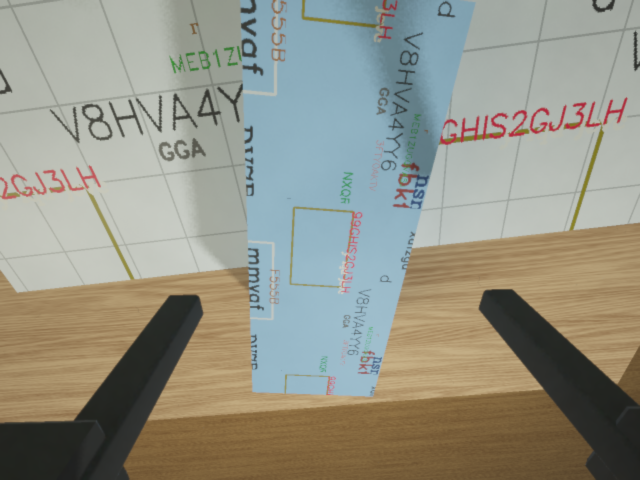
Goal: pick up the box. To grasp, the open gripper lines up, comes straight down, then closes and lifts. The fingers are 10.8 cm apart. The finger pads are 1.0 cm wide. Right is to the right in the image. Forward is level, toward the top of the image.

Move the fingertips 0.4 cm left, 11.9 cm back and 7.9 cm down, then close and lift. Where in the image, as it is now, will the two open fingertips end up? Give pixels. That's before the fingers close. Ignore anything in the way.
(259, 357) and (388, 354)

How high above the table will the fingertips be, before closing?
3.7 cm

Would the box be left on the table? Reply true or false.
true
